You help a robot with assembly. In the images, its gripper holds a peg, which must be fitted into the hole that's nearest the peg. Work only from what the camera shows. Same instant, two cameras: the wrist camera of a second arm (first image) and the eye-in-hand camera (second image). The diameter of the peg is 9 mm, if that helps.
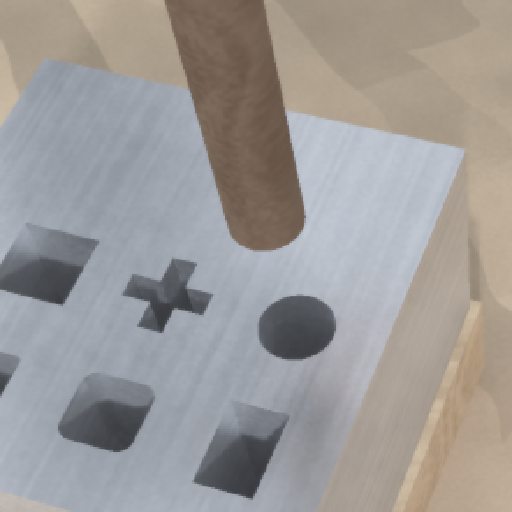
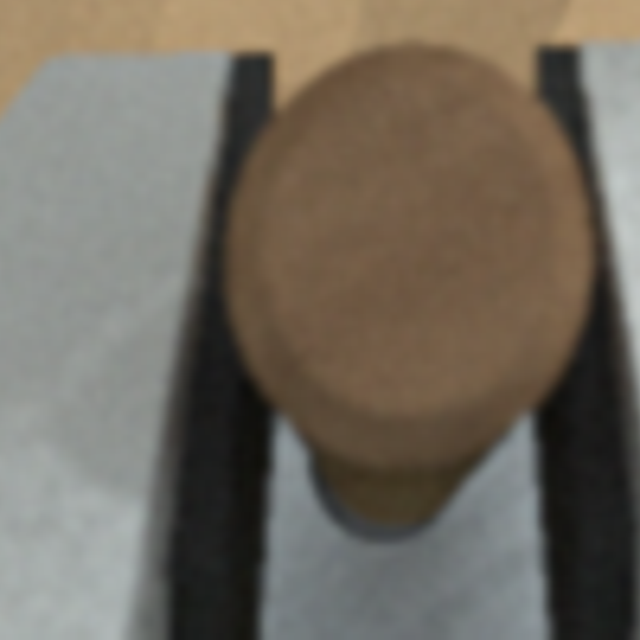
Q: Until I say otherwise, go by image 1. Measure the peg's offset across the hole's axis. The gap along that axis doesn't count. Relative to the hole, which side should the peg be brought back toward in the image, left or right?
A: Right
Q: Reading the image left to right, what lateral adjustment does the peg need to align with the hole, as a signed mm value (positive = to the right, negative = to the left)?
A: +0.7 mm
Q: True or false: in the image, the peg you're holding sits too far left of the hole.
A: True
